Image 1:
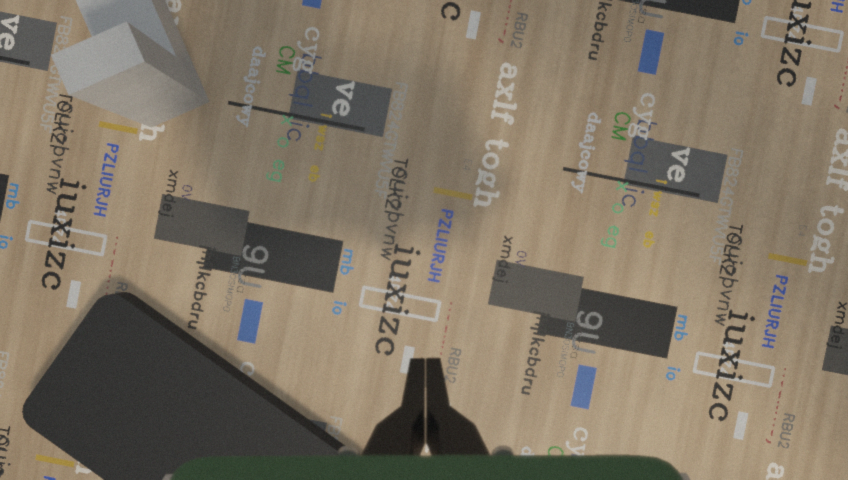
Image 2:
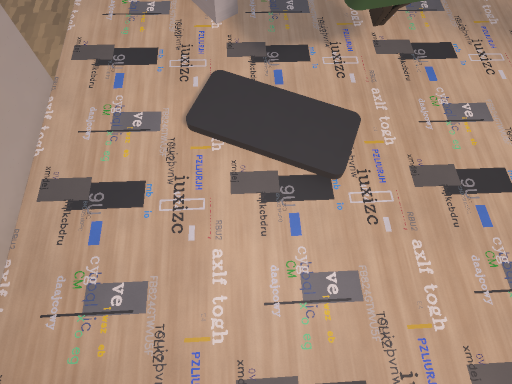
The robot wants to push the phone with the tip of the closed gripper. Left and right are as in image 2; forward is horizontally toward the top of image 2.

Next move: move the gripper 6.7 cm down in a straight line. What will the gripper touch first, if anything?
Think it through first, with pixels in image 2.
Path of the gripper's tip: [376, 17] to [353, 76]
Height above the table: 5.8 cm to -0.9 cm
After 5.5 cm, a finger hits the table at [359, 74].
Answer: The table
